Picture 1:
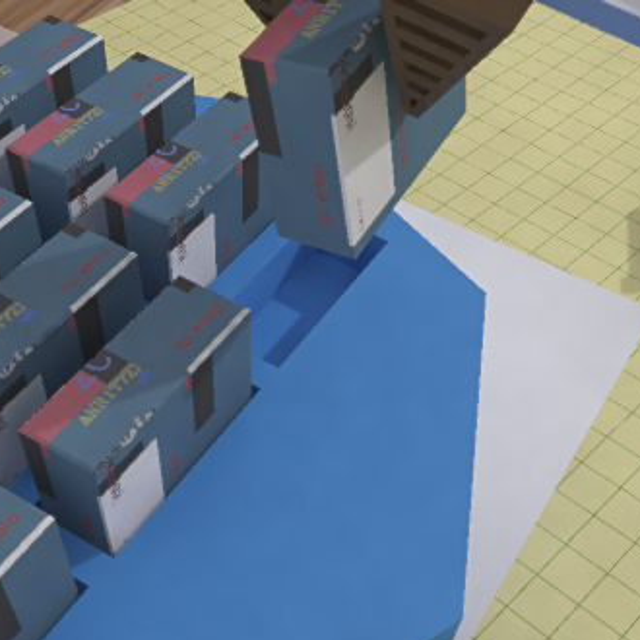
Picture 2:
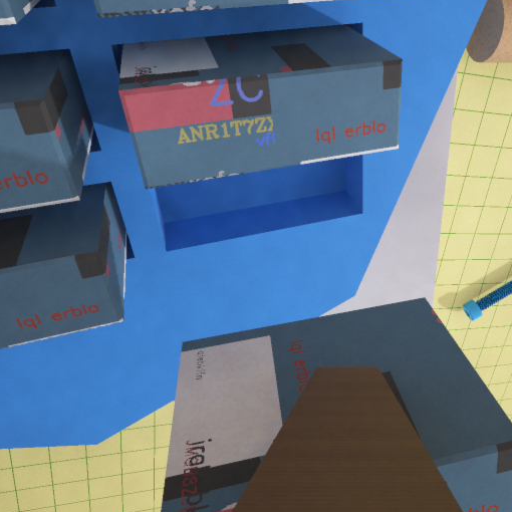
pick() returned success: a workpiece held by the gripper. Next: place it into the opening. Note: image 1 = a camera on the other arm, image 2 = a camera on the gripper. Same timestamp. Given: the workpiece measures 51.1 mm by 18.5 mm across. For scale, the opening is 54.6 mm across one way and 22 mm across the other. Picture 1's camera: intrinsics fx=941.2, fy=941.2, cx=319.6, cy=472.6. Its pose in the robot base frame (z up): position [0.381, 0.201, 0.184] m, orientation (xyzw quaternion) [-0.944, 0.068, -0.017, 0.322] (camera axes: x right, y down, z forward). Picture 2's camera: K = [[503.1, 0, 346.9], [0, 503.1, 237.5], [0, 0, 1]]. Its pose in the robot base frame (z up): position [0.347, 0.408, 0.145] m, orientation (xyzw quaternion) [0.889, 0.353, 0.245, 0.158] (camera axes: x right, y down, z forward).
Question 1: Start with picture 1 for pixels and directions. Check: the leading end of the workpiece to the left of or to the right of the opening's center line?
Right
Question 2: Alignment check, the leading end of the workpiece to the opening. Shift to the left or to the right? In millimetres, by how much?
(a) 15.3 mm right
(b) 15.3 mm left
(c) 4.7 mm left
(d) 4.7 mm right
b
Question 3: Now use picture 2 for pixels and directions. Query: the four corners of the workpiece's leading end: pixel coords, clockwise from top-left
(187, 342), (420, 299), (421, 361), (203, 406)
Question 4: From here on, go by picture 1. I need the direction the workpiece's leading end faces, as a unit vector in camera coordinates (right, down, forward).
[0.13, 0.56, 0.82]
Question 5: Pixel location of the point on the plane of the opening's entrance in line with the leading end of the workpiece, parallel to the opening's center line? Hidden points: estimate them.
(358, 310)
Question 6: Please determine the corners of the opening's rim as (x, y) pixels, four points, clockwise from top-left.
(318, 210), (388, 241), (278, 368), (203, 329)
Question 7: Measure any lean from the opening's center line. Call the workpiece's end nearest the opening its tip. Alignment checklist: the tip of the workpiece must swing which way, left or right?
left
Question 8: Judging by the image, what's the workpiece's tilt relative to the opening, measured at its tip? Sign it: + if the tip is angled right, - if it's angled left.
11°
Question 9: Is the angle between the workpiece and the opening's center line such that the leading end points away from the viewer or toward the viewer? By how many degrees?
Away, 1°
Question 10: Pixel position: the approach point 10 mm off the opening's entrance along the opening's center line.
(302, 253)
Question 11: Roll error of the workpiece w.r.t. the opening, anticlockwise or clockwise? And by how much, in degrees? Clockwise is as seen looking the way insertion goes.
Anticlockwise, 1°
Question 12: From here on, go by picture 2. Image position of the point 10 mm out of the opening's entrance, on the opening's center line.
(273, 215)
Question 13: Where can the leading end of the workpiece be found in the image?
(312, 352)
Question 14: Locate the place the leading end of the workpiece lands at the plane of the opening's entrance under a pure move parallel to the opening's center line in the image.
(272, 249)
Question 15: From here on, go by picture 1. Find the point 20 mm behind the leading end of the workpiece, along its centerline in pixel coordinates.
(367, 91)
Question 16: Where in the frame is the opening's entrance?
(300, 283)
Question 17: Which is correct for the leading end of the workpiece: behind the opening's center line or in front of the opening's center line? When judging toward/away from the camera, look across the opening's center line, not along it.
In front
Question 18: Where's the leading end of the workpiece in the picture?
(376, 174)
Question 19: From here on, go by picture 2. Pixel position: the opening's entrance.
(265, 196)
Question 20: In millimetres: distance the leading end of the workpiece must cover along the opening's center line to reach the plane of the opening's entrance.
41.2 mm
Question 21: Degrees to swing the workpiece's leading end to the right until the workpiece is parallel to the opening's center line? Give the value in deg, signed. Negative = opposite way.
-4
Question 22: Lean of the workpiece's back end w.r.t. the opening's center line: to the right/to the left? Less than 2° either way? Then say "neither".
Left
